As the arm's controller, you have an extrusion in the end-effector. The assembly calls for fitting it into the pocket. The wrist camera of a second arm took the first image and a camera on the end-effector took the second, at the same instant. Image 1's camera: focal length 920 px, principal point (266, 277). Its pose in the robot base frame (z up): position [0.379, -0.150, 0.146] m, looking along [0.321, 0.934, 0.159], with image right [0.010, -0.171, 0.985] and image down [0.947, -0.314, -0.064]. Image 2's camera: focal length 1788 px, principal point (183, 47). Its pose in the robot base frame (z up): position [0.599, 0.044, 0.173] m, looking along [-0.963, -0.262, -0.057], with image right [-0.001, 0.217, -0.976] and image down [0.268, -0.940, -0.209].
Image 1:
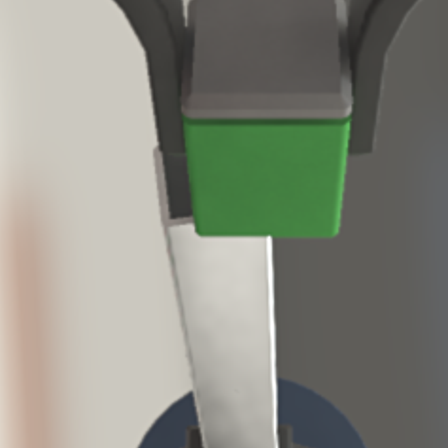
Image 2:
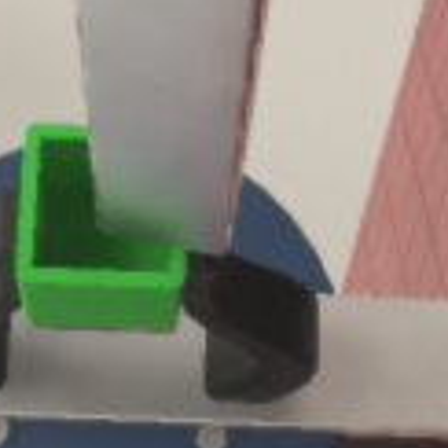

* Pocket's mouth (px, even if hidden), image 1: (266, 181)
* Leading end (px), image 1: (210, 178)
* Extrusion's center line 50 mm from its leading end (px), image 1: (229, 353)
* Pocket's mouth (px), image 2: (103, 203)
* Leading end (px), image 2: (174, 182)
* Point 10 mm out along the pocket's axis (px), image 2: (103, 177)
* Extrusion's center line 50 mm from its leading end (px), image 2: (179, 12)
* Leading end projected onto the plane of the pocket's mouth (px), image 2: (173, 187)
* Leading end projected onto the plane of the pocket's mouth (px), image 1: (209, 168)

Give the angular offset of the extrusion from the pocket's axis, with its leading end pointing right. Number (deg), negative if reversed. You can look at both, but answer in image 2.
1

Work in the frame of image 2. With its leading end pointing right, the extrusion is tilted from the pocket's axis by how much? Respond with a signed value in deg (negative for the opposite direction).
1

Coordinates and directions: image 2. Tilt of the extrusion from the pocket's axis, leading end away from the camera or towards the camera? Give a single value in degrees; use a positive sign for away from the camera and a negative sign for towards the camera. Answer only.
0

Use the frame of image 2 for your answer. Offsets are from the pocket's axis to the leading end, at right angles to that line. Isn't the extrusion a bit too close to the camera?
No

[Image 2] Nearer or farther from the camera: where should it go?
nearer

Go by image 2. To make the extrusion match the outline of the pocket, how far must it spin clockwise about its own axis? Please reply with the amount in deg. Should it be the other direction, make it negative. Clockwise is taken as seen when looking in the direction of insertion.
-9

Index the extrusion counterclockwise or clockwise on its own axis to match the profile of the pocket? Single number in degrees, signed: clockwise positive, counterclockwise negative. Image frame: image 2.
-9
